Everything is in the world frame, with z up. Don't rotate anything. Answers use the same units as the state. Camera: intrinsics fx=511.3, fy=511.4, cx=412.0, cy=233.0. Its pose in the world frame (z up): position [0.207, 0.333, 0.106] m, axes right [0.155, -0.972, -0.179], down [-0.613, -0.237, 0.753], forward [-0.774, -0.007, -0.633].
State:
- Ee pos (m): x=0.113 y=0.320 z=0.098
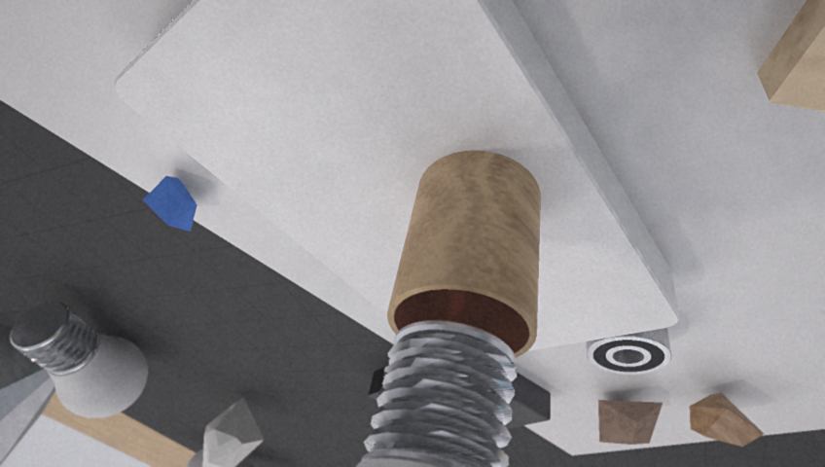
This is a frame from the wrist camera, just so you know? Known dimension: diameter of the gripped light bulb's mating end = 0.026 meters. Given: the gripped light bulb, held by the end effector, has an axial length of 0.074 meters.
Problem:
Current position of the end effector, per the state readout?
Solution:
x=0.113 y=0.320 z=0.098
